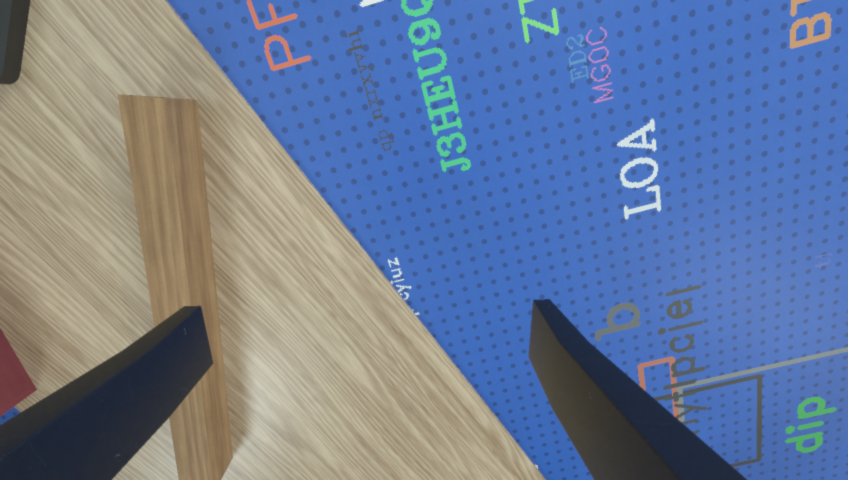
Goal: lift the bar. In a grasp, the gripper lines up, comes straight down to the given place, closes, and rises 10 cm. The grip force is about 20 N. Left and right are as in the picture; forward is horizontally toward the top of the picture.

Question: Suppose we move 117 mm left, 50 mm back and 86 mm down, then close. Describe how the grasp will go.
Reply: The fingers miss it, and close on air.

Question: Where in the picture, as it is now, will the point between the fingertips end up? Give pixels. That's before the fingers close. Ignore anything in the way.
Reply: (168, 329)

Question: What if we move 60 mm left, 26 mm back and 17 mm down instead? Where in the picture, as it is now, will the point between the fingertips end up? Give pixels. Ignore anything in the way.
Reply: (201, 373)

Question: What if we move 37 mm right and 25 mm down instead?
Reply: (488, 291)

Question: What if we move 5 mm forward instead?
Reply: (369, 316)

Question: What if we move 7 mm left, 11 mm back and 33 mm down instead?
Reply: (362, 309)

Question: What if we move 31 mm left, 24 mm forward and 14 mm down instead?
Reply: (265, 234)

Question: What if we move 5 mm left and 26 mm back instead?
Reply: (356, 410)

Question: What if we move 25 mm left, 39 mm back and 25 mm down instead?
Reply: (313, 389)

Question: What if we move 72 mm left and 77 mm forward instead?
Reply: (10, 17)
